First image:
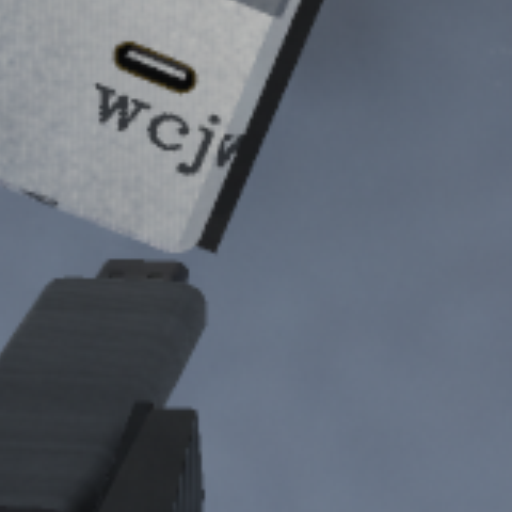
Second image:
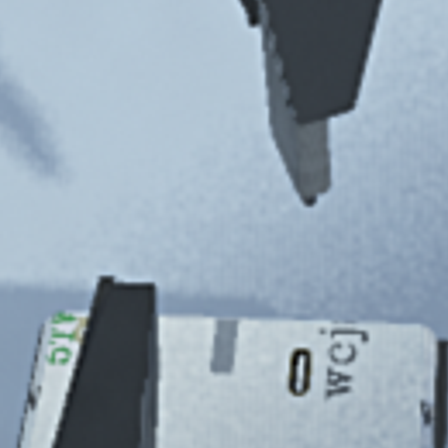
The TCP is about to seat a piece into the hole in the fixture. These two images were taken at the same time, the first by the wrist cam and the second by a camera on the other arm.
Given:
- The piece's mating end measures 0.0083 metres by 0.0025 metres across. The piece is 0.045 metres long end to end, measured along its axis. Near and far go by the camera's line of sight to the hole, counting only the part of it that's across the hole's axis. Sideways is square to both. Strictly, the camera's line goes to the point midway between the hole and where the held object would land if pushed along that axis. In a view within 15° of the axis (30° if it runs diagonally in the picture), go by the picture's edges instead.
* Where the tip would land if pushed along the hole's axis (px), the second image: [310, 331]
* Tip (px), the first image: [146, 270]
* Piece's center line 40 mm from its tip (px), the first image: [13, 497]
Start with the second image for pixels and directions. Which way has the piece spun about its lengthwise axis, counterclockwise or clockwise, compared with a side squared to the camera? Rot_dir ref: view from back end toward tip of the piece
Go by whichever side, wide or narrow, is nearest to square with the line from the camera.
Counterclockwise
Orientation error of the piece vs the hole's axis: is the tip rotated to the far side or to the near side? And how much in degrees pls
Far side, 3 degrees
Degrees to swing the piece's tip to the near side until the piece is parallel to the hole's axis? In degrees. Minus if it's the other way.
3
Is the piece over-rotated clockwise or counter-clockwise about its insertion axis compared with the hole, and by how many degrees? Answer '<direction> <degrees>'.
counter-clockwise 24
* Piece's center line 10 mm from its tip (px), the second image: [300, 147]
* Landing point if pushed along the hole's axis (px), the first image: [220, 104]
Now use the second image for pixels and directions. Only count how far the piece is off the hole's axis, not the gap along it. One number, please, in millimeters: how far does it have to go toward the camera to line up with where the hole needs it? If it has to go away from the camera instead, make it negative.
+7.8 mm
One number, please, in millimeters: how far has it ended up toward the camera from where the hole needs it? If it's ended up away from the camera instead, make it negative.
-7.8 mm
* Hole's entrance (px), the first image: [155, 67]
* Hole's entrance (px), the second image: [300, 371]
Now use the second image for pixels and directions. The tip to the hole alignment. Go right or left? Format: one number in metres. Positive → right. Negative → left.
-0.0022
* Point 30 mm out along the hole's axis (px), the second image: [293, 263]
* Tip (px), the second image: [302, 186]
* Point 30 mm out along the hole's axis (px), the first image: [91, 187]
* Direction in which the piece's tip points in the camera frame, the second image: [-0.01, 0.62, 0.78]
